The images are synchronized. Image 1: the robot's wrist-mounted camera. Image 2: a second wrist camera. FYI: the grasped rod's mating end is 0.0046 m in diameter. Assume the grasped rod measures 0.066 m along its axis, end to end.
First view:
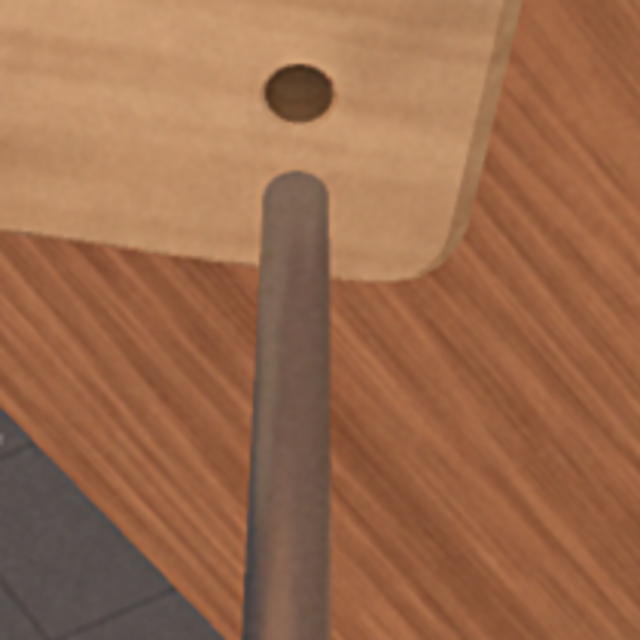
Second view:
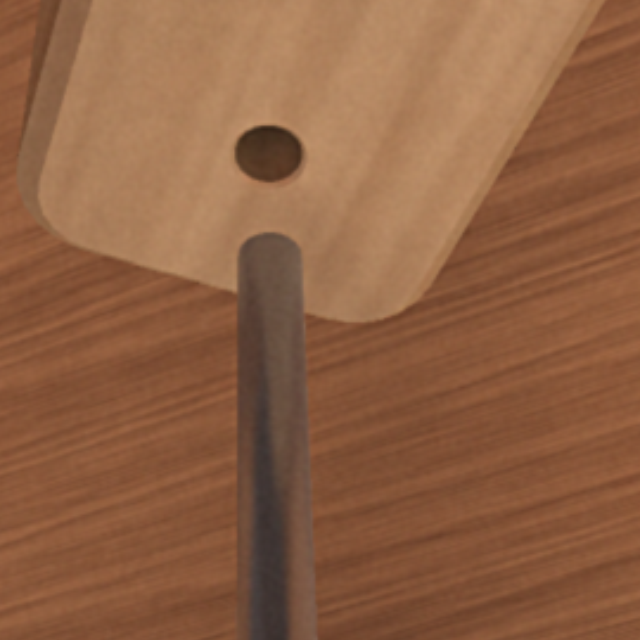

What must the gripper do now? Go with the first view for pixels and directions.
It's lined up and straight, so push it straight in.
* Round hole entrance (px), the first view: (298, 96)
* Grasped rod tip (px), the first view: (296, 196)
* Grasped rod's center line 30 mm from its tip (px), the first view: (288, 576)
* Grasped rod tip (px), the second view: (270, 255)
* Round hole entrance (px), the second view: (268, 157)
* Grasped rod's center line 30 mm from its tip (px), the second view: (276, 599)
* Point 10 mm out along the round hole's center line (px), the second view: (270, 245)
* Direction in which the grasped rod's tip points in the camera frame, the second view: [-0.06, -0.82, 0.57]
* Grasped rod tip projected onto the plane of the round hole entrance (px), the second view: (267, 156)
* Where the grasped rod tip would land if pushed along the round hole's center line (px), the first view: (298, 97)
